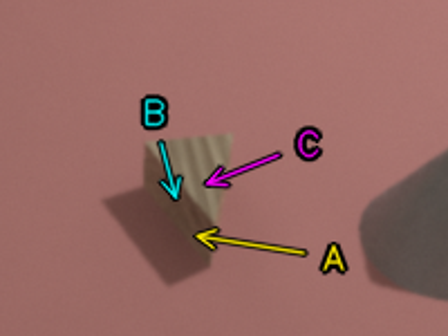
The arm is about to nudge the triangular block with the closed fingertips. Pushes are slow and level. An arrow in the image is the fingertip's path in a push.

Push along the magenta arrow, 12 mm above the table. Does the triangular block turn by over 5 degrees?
Yes
